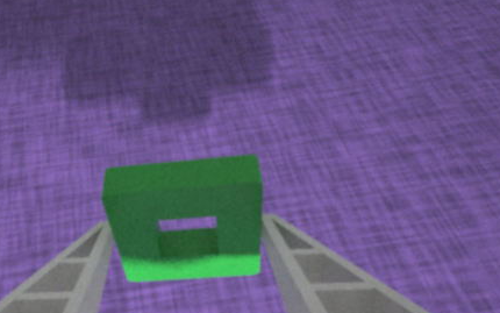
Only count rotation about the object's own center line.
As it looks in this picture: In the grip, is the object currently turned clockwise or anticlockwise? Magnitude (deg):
Anticlockwise, 4°
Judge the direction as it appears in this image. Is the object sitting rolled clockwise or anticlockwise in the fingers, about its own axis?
Anticlockwise
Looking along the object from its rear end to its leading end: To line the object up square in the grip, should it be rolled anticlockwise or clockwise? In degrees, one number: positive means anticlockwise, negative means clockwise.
-4
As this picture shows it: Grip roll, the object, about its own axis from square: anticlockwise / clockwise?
Anticlockwise
